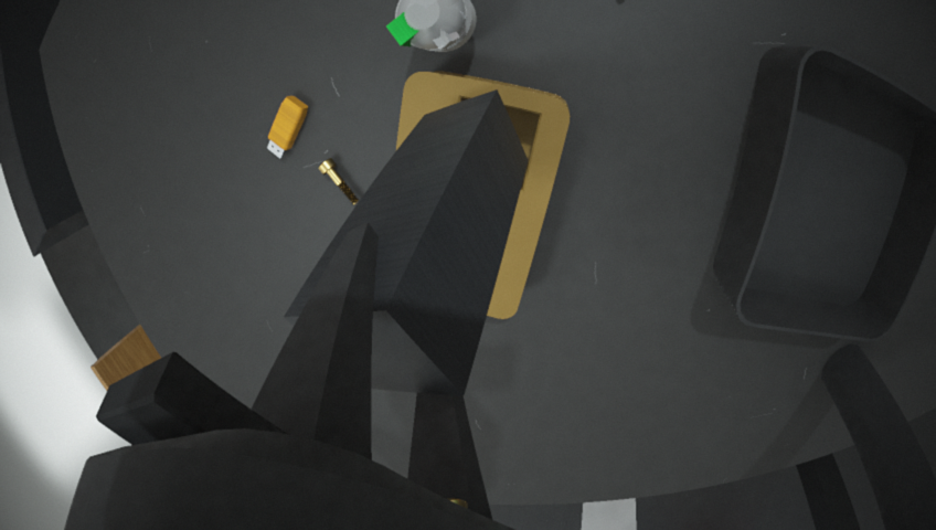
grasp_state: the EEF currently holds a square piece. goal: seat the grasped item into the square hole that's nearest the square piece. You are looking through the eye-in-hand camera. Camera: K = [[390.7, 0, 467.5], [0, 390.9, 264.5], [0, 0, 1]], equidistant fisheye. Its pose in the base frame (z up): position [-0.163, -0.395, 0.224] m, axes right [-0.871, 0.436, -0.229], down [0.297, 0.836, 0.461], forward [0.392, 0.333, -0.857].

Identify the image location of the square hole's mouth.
(491, 144)
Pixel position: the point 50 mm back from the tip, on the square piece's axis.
(444, 200)
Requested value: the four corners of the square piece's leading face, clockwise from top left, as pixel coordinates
(424, 114), (497, 89), (528, 160), (458, 177)
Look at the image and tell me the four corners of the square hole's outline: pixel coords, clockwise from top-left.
(460, 97), (539, 114), (522, 190), (447, 172)
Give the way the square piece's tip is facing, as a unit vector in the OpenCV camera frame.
[0.25, -0.72, 0.65]
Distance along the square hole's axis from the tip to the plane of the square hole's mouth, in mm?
Unclear when looking along the axis: roughly 9 to 30 mm. A side view would settle it.
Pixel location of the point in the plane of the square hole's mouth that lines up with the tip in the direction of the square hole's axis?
(482, 132)
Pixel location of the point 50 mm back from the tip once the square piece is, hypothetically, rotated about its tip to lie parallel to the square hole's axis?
(446, 159)
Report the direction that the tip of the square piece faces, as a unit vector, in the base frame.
[-0.18, -0.28, -0.94]
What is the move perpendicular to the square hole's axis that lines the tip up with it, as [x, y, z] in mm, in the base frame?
[-1.6, 7.5, 0.0]
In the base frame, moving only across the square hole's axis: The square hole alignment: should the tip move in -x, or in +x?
-x
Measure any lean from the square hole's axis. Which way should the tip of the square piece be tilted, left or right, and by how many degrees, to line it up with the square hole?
Left, 2 degrees
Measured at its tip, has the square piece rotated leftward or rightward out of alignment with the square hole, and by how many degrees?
Rightward, 2°
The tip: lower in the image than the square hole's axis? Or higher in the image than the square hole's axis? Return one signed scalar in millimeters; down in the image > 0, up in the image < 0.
-6
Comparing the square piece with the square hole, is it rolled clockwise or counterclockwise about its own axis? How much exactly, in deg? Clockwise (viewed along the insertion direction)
counterclockwise, 31°
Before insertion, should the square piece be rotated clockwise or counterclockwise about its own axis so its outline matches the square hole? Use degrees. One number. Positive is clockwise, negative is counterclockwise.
31
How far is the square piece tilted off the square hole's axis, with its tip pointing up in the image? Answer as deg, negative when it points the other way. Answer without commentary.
19
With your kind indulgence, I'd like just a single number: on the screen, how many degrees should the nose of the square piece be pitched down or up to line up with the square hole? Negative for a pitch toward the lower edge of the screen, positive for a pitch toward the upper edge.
-19°
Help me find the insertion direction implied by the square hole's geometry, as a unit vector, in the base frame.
[0.00, 0.00, -1.00]
